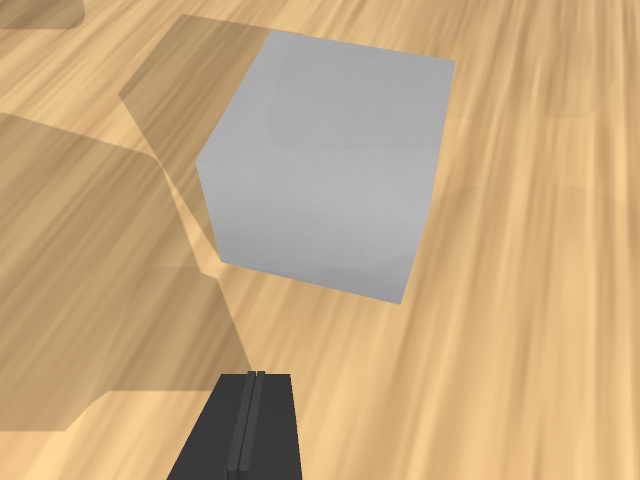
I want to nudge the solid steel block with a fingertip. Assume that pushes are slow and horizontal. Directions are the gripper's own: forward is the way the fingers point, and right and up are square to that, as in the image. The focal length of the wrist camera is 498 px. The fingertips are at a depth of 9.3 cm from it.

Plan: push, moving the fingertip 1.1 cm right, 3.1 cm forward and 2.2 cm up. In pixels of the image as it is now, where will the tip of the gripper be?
[316, 236]

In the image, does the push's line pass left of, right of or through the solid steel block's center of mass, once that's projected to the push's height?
Through it

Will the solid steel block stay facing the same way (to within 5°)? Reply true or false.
true
